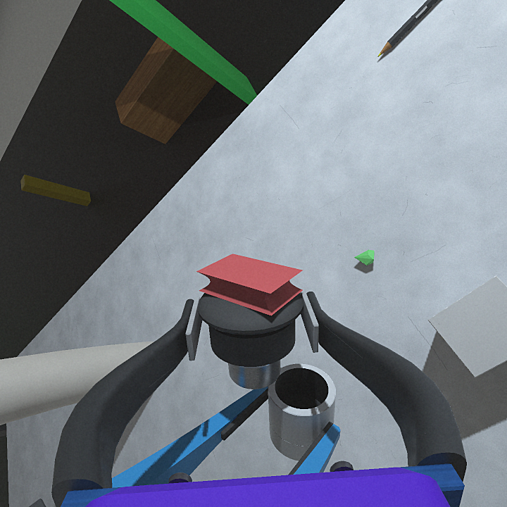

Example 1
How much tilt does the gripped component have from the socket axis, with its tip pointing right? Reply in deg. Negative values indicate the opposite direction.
0.3

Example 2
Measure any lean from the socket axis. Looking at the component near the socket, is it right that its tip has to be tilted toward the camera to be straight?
No

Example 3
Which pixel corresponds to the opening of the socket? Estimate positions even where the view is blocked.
[301, 387]

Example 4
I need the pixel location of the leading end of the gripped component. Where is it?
[254, 371]

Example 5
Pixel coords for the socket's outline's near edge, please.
[303, 409]

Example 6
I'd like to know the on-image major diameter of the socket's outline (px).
54 px

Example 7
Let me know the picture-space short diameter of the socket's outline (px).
41 px

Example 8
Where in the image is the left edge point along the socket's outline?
[274, 387]

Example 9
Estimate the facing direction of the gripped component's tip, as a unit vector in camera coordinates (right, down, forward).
[0.05, 0.93, 0.36]

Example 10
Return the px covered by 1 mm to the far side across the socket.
1.4

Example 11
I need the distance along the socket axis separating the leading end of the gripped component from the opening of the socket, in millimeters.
11.2 mm

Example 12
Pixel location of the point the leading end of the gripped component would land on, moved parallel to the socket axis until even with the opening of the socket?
[255, 386]
